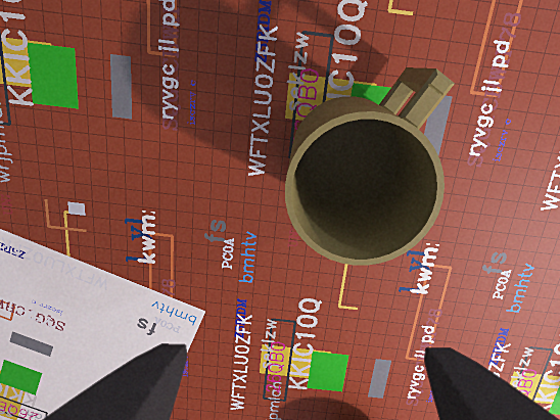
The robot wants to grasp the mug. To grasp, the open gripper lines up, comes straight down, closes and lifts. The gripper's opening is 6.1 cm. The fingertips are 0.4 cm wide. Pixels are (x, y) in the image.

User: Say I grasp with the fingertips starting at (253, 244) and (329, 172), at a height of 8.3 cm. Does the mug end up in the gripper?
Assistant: Yes
